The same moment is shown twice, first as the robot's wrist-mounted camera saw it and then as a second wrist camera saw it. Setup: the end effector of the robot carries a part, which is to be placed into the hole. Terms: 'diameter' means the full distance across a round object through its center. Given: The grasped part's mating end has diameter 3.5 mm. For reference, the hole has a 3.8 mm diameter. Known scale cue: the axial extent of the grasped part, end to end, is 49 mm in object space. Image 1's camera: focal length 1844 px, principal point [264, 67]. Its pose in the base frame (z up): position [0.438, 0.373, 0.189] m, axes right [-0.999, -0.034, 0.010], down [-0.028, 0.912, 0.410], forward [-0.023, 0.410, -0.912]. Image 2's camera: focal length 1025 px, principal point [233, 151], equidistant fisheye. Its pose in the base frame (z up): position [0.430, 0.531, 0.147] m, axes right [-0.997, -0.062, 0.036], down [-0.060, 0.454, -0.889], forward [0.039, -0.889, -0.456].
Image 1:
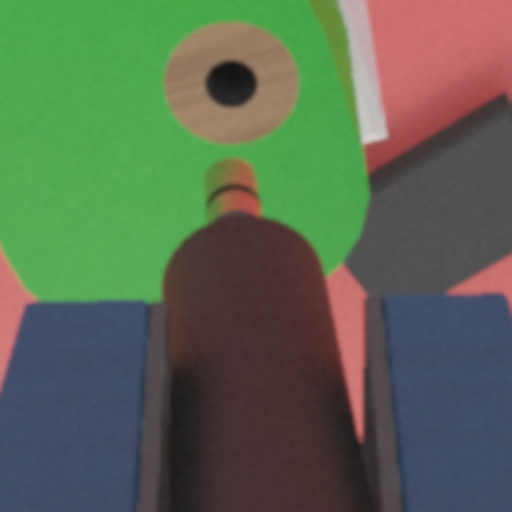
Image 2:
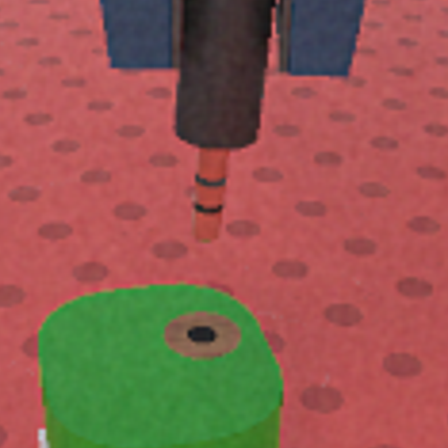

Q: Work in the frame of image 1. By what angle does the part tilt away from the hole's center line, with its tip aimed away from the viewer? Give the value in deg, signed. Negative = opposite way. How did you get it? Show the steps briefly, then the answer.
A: If it were straight, the part would be seen about 28° from end-on
It's seen about 27° from end-on
Its rear end leans 28 - 27 = 1° toward the viewer, so its tip points away from the viewer
Answer: 1
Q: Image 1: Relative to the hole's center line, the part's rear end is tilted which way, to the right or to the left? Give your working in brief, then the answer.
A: Tip at [229, 178]
30 mm back along its center line: [264, 450]
If it were straight, that would be at [225, 457]
The difference has a component of 39.0 px to the right
At about 20.03 px/mm, that's 39.0 / 20.03 = 1.9 mm
Its rear end leans asin(1.9 / 30) = 4° that way, so its tip points to the left
Answer: Right
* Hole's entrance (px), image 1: [231, 83]
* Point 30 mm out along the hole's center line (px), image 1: [227, 303]
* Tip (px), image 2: [204, 237]
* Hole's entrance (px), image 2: [202, 334]
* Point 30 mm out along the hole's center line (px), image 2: [207, 120]
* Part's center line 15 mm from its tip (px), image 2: [216, 123]
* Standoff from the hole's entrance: 14.6 mm
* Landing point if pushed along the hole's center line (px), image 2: [202, 334]
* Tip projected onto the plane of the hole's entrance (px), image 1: [231, 83]
